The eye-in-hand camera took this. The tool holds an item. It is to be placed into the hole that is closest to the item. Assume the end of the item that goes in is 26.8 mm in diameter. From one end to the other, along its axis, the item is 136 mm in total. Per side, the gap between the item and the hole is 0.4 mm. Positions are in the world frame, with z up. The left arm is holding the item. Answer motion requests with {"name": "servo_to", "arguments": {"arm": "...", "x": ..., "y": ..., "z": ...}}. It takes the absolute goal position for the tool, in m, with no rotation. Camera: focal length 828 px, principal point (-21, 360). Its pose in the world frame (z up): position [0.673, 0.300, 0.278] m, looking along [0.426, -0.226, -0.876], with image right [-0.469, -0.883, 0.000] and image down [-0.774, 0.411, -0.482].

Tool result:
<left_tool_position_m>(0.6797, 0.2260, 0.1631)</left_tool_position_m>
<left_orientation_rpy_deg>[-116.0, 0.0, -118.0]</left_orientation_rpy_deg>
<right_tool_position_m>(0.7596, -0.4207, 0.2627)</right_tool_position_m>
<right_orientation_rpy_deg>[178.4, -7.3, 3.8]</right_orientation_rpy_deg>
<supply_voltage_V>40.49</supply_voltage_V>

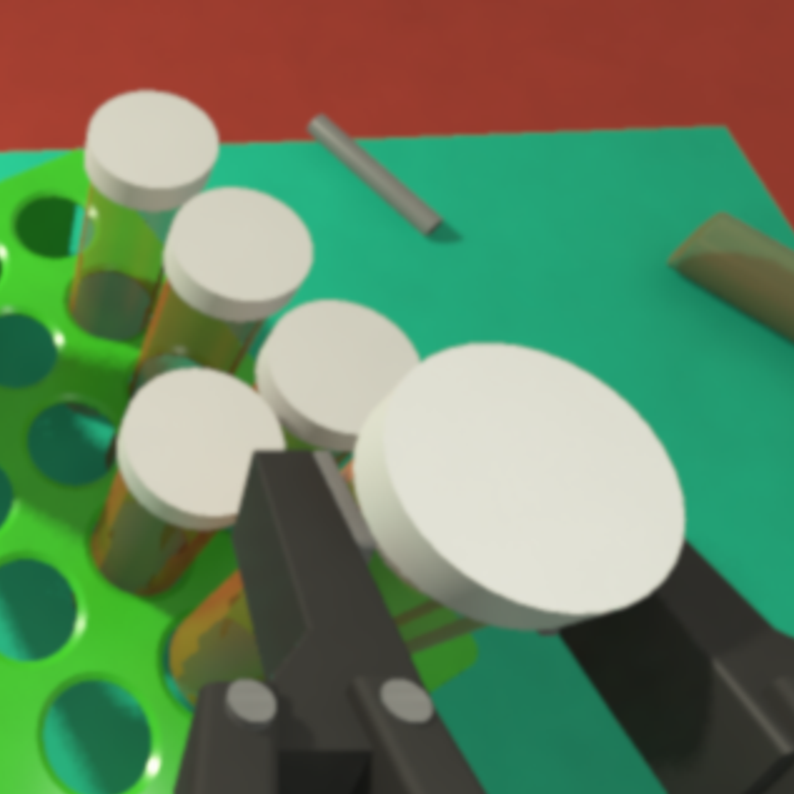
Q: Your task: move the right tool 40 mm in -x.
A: {"name": "servo_to", "arguments": {"arm": "right", "x": 0.7196, "y": -0.4207, "z": 0.2627}}
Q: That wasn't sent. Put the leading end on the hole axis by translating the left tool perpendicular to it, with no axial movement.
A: {"name": "servo_to", "arguments": {"arm": "left", "x": 0.6797, "y": 0.2257, "z": 0.1631}}
